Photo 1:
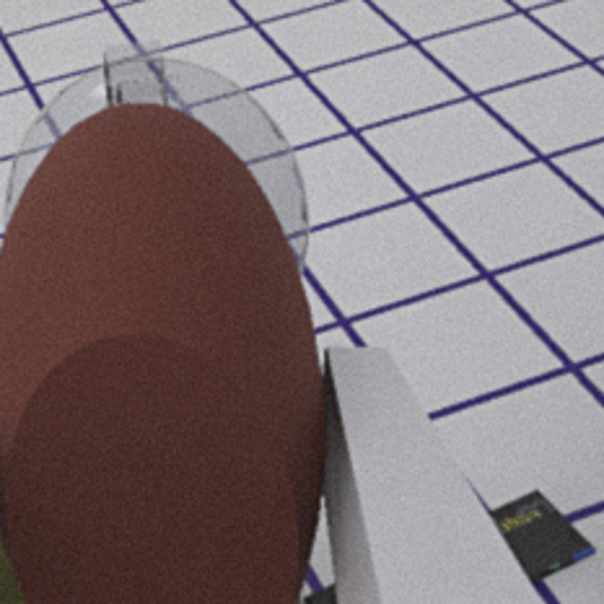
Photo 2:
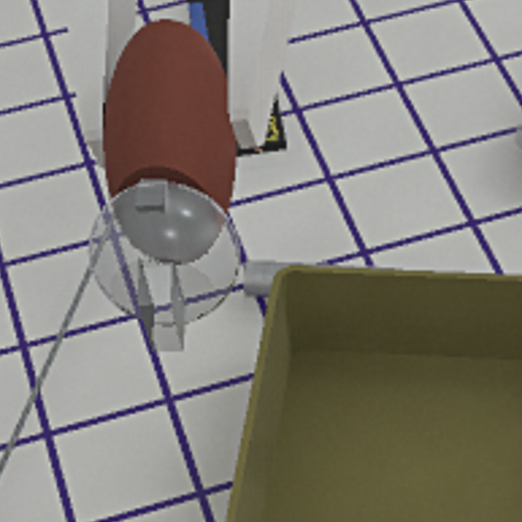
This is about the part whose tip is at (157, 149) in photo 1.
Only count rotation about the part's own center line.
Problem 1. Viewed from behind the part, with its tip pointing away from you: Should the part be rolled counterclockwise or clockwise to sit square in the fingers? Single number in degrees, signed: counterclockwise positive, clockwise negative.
-8

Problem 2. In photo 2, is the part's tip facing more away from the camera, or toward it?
toward
